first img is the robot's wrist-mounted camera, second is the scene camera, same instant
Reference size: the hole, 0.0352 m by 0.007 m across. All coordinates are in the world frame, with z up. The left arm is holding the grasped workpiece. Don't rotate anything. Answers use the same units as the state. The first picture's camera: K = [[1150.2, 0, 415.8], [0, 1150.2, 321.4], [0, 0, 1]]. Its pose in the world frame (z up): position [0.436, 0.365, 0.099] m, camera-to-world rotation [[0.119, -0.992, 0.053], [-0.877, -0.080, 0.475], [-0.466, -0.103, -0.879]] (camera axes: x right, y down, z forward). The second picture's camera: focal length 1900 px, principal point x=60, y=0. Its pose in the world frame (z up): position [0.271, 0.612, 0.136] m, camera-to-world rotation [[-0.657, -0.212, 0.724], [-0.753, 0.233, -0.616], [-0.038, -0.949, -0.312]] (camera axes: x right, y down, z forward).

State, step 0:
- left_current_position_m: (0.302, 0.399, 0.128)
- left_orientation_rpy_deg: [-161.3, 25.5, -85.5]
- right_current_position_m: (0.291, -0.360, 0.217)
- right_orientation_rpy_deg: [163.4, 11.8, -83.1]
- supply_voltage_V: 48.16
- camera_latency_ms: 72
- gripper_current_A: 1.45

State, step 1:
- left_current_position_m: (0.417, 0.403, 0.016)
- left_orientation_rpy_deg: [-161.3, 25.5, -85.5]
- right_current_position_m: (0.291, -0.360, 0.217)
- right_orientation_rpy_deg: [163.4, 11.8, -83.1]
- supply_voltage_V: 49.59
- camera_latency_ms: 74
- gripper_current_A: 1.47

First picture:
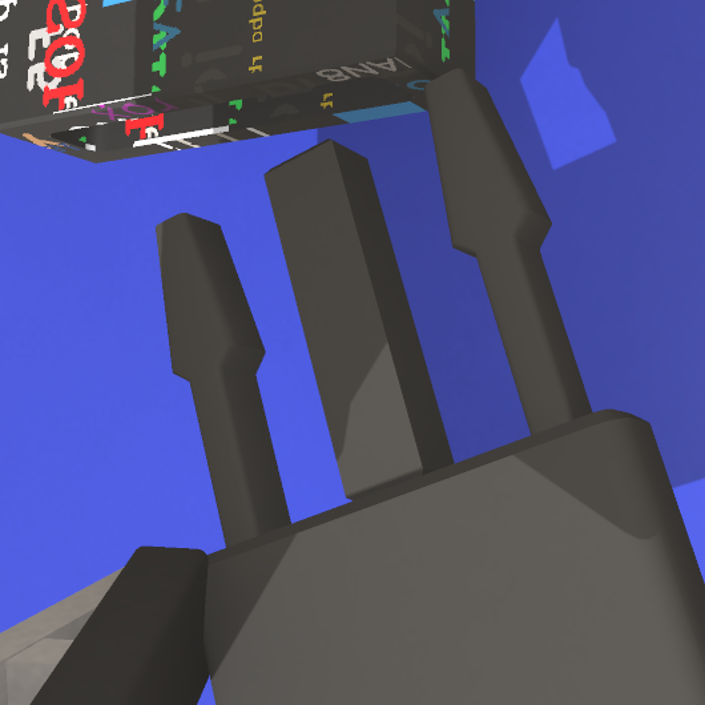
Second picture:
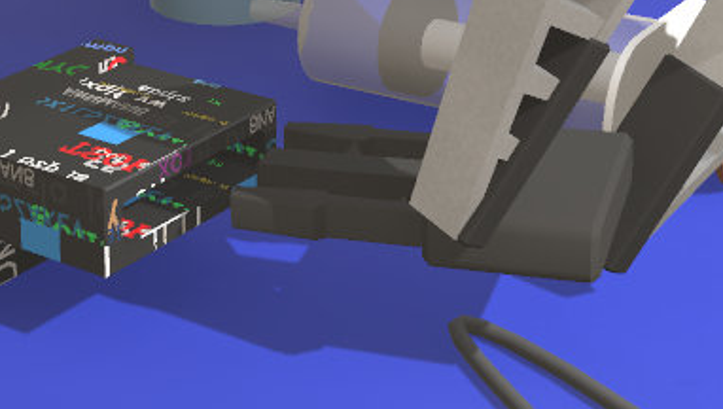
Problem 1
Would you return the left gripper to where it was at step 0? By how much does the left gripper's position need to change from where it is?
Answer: (-0.115, -0.004, 0.112)

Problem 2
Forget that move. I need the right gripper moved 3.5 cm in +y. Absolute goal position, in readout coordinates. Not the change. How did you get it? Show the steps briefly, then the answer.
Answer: Now at (0.291, -0.360, 0.217)
Move by (0.000, 0.035, 0.000)
x: 0.291 + 0.000 = 0.291
y: -0.360 + 0.035 = -0.325
z: 0.217 + 0.000 = 0.217
=> (0.291, -0.325, 0.217)

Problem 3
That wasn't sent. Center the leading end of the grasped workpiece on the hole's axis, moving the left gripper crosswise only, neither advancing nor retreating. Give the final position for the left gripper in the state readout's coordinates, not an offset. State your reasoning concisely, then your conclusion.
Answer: Now at (0.417, 0.403, 0.016)
Move by (-0.001, 0.010, 0.000)
x: 0.417 - 0.001 = 0.416
y: 0.403 + 0.010 = 0.413
z: 0.016 + 0.000 = 0.016
=> (0.416, 0.413, 0.016)
